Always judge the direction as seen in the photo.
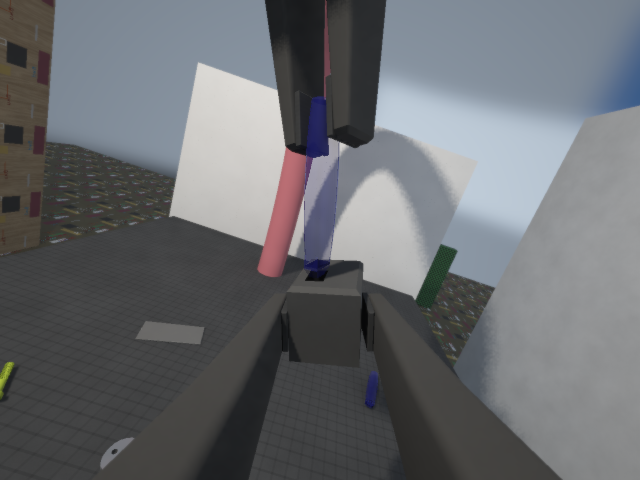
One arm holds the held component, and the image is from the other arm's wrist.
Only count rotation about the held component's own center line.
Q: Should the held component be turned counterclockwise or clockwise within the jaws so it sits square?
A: clockwise

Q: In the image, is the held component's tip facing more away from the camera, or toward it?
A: away
